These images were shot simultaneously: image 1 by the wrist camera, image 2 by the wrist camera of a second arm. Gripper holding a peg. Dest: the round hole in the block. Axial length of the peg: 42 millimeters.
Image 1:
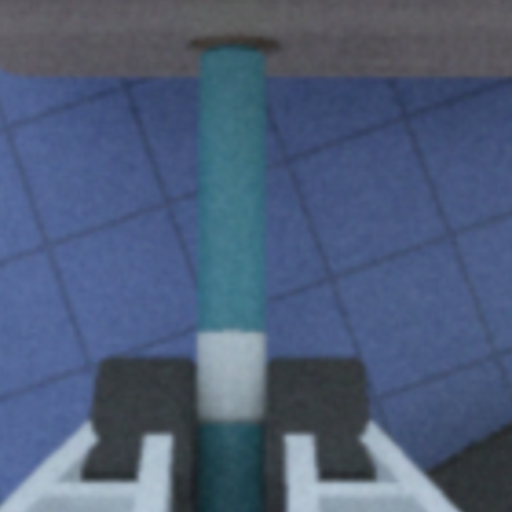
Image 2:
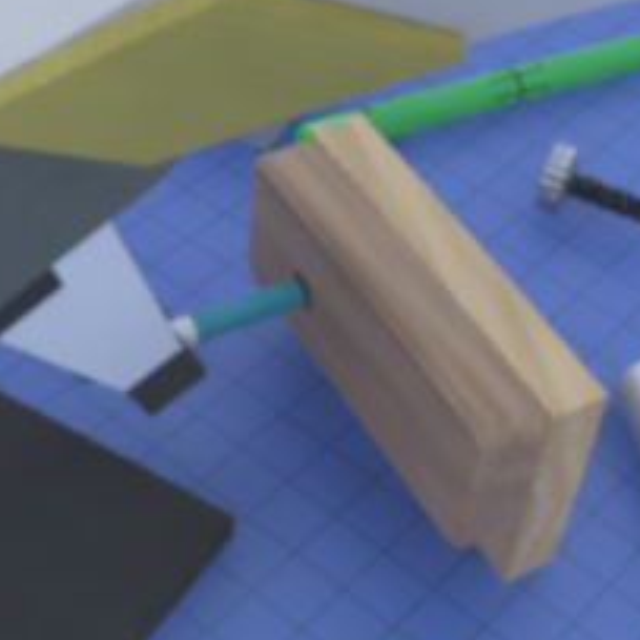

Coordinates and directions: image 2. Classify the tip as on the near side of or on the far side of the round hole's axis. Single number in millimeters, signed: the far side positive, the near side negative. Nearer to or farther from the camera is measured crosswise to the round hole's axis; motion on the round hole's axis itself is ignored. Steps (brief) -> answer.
Image 2: tip at [299, 292], round hole at [300, 292]
Image 1: tip at [232, 49], round hole at [234, 46]
Let g be the gap along the axis, d the offset away from image 2's camera, and s the offset downward in image 2
s ≈ 0.0 mm
In image 2 it looks 0.2 mm out along the axis: 0.92 g + 0.39 d = 0.2
In image 1 it looks -0.2 mm across the axis (right is positive): -0.63 d + 0.77 s = -0.2
Solving: g = 0.1 mm, d = 0.3 mm
=> 0.3
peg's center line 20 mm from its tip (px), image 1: [231, 322]
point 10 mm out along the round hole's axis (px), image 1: [234, 181]
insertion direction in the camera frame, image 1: [0.00, -0.99, 0.17]
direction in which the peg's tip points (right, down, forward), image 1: [0.00, -0.98, 0.17]
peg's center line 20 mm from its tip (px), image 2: [195, 328]
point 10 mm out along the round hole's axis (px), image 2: [249, 310]
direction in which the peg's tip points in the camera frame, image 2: [0.91, -0.36, 0.21]
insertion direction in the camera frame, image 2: [0.91, -0.36, 0.21]
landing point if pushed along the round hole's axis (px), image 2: [300, 291]
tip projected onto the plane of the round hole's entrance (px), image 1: [232, 47]
